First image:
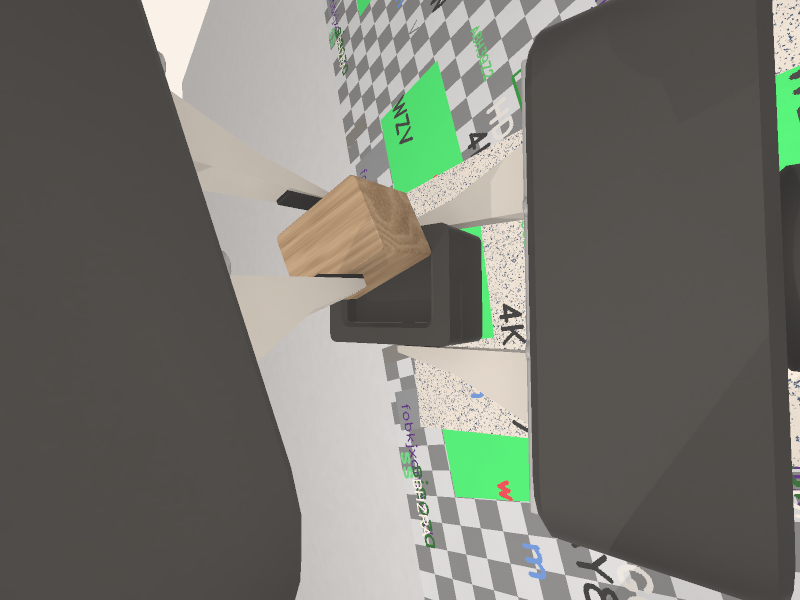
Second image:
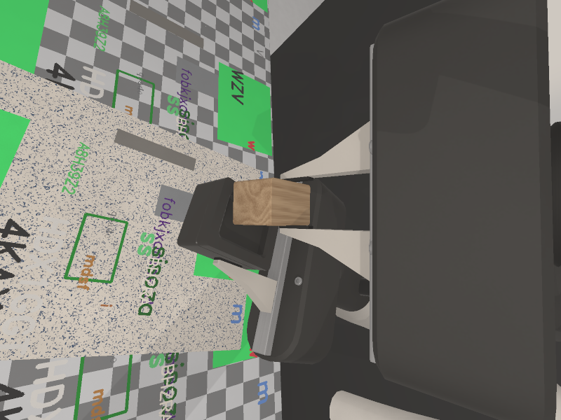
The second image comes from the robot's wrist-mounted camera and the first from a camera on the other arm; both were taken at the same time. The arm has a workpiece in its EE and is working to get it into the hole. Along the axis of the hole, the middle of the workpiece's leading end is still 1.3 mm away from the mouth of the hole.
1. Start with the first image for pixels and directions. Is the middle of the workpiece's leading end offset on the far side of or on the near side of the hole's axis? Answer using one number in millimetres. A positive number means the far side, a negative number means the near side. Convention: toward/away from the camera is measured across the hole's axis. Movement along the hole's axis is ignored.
+3.0
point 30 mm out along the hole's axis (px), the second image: (297, 223)

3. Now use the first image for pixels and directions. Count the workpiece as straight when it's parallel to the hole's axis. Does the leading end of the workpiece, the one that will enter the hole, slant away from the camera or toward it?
away

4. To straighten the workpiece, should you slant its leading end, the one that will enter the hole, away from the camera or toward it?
toward
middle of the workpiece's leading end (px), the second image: (255, 204)
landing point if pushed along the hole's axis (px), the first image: (381, 248)
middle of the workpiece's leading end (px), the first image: (378, 248)
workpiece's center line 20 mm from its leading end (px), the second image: (285, 203)
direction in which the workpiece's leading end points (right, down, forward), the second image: [-0.79, 0.01, 0.61]
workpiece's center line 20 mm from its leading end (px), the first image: (334, 243)
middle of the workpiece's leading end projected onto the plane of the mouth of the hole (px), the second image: (253, 204)

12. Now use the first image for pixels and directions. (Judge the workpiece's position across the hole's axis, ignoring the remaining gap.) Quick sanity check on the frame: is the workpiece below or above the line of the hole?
Above

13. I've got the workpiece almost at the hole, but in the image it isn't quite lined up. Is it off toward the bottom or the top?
top
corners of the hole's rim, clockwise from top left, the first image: (344, 257), (428, 247), (429, 323), (344, 322)
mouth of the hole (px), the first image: (383, 287)

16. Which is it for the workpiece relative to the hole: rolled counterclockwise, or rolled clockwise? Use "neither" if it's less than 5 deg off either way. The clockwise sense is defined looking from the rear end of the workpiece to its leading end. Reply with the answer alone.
counterclockwise

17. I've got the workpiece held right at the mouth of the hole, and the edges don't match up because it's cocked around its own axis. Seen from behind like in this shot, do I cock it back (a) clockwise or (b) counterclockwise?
a
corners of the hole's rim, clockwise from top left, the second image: (232, 193), (272, 219), (264, 256), (220, 235)
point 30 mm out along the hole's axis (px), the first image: (310, 281)
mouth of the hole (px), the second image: (249, 226)
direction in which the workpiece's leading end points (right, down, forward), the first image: [0.55, -0.05, 0.84]
